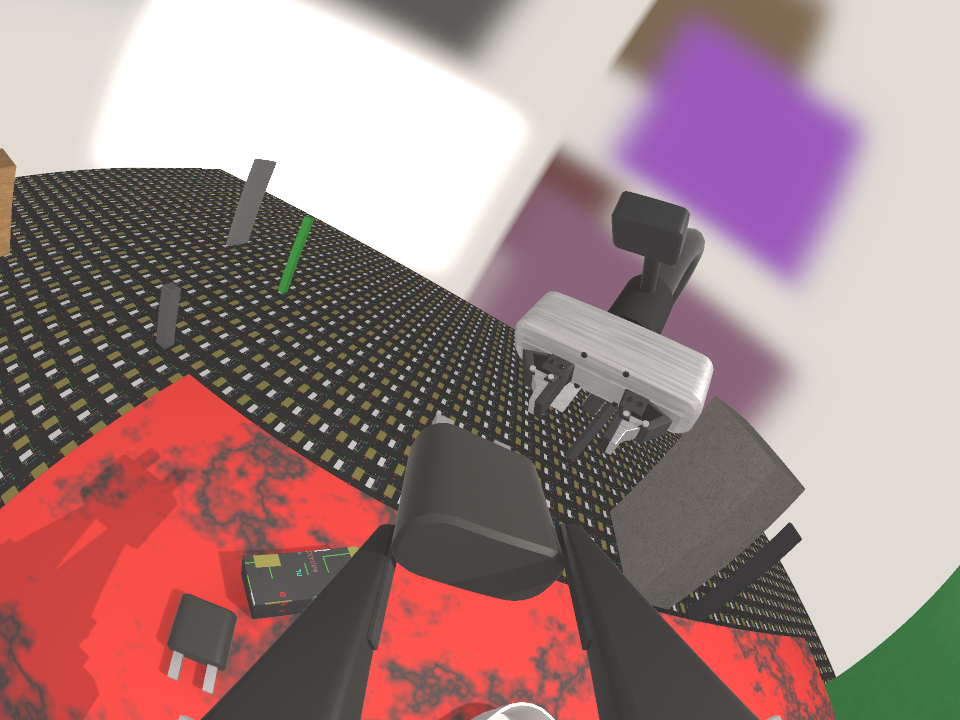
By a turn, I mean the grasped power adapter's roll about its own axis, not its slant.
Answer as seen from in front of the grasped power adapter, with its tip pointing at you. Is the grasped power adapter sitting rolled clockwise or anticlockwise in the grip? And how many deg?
Anticlockwise, 29.4 deg
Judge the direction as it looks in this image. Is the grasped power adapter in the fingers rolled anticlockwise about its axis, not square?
No
